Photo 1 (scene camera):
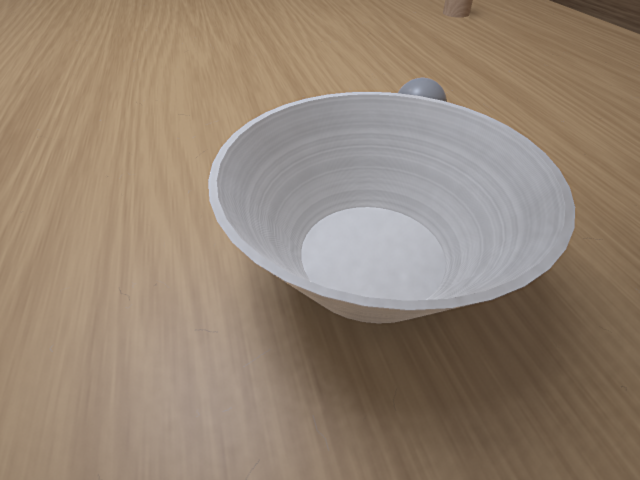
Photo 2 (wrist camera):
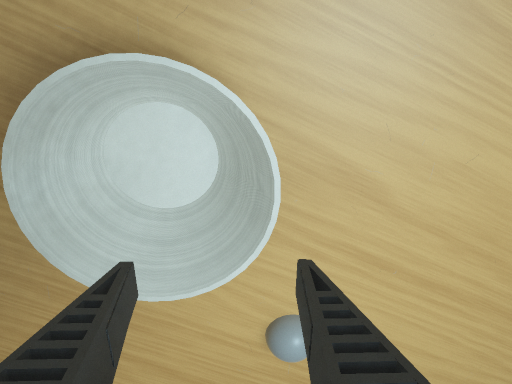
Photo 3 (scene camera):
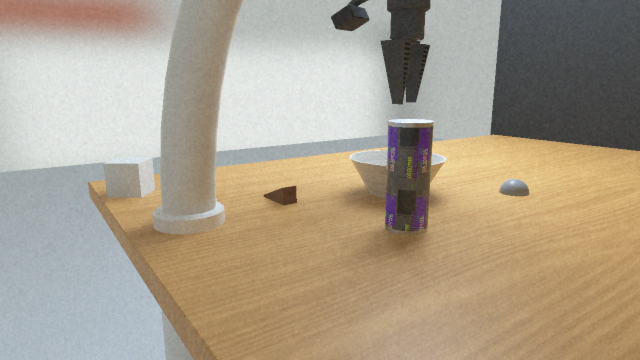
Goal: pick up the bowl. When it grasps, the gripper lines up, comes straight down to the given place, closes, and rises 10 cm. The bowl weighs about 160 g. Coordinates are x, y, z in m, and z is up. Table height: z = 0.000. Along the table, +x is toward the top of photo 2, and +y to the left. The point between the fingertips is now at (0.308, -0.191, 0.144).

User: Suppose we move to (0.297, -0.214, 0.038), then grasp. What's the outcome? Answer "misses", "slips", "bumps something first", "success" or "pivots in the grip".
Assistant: pivots in the grip

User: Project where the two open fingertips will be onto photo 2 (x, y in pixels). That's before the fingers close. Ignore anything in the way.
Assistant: (214, 184) and (312, 184)

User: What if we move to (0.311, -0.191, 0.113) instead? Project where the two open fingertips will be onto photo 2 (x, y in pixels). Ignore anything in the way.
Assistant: (150, 229) and (288, 228)

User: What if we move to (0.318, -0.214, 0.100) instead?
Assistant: (205, 200) and (335, 199)

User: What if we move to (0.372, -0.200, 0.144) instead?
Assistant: (137, 112) and (332, 112)

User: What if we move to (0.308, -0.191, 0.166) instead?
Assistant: (120, 322) and (303, 319)

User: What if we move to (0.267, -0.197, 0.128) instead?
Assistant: (167, 327) and (300, 325)

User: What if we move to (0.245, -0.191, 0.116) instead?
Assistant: (164, 343) and (284, 340)

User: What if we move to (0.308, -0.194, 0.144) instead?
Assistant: (144, 278) and (303, 276)

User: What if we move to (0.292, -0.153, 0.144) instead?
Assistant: (42, 313) and (198, 311)
